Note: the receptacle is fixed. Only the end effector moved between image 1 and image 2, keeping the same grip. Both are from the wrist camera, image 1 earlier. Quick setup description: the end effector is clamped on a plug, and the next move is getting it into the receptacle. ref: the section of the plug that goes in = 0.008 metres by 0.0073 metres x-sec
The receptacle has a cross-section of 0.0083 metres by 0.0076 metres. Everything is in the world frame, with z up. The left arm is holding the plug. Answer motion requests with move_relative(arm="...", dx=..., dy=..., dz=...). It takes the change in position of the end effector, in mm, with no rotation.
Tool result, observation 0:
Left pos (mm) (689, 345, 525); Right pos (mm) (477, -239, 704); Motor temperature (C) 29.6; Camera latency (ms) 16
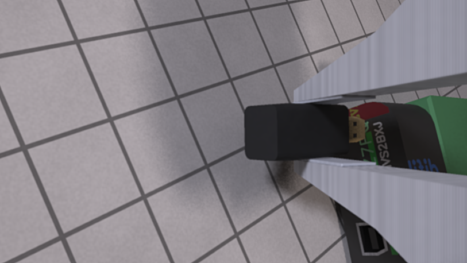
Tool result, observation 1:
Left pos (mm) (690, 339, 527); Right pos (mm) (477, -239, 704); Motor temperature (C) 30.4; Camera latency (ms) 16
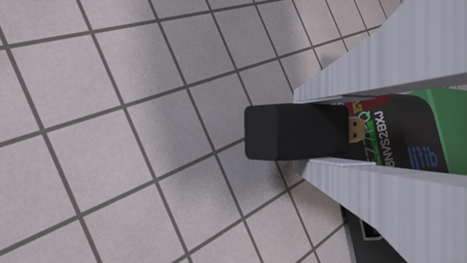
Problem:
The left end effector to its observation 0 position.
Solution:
move_relative(arm="left", dx=-1, dy=6, dz=-2)
